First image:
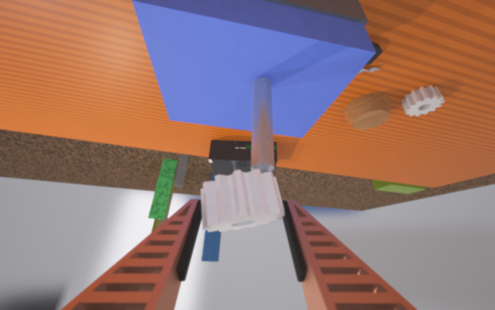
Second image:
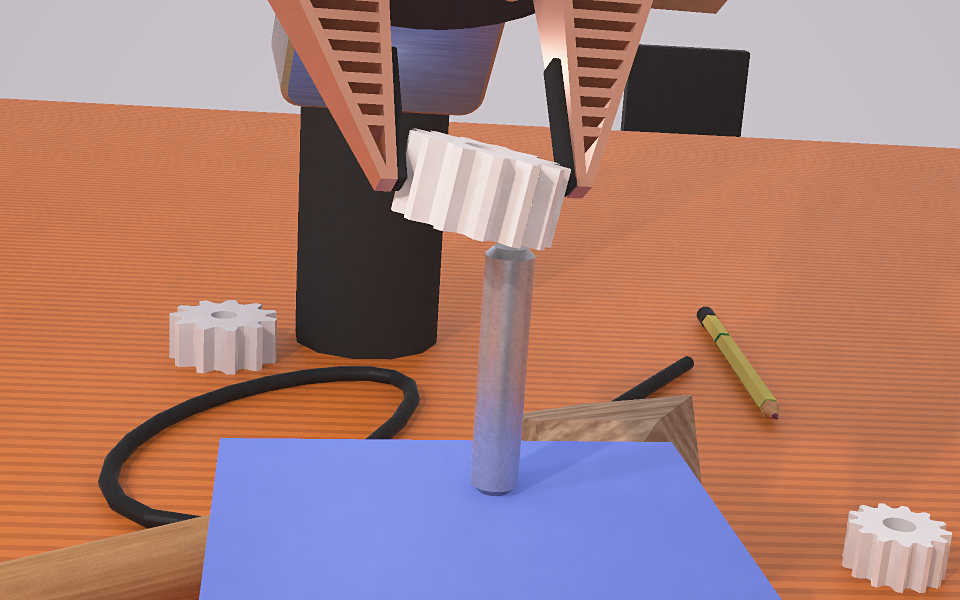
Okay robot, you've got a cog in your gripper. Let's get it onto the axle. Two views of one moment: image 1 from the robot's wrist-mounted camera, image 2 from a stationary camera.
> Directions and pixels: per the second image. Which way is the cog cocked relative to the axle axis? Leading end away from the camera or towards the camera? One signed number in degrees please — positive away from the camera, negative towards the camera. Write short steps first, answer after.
Leading end at (471, 227)
10 mm back along its center line: (483, 177)
If it were straight, that would be at (474, 177)
The difference has a component of 1.0 px away from the camera
At about 0.98 px/mm, that's 1.0 / 0.98 = 1.0 mm
Its back end leans asin(1.0 / 10) = 6° that way, so its leading end points towards the camera
Answer: -6
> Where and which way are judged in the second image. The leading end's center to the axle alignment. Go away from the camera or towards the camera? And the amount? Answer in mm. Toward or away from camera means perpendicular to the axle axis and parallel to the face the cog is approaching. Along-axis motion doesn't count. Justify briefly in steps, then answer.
The second image: leading end at (471, 227), axle at (510, 246)
The first image: leading end at (238, 185), axle at (262, 172)
Let g be the gap along the axis, d the offset away from the second image's camera, and s the offset to the right in the second image
s ≈ -8.2 mm
In the second image it looks 3.2 mm out along the axis: 0.97 g + 0.24 d = 3.2
In the first image it looks 5.6 mm out along the axis: 0.93 g - 0.33 d + 0.15 s = 5.6
Solving: g = 5.0 mm, d = -6.7 mm
Answer: away, 6.7 mm
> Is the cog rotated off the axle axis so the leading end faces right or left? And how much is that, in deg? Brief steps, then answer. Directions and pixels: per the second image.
Leading end at (471, 227)
10 mm back along its center line: (483, 177)
If it were straight, that would be at (474, 177)
The difference has a component of 9.1 px right
At about 5.14 px/mm, that's 9.1 / 5.14 = 1.8 mm
Its back end leans asin(1.8 / 10) = 10° that way, so its leading end points left
Answer: left, 10°
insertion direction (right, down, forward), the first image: [0.04, -0.89, 0.45]
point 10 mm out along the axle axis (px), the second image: (514, 197)
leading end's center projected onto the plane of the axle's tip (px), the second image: (469, 251)
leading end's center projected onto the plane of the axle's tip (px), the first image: (239, 174)
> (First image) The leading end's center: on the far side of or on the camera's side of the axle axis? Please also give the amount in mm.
far side, 3.5 mm
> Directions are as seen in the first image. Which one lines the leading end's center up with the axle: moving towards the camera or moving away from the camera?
towards
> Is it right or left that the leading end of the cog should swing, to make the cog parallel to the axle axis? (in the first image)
right
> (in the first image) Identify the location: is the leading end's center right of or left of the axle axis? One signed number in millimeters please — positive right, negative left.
-10.0
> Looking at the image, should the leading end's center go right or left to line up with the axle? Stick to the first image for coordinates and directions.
right
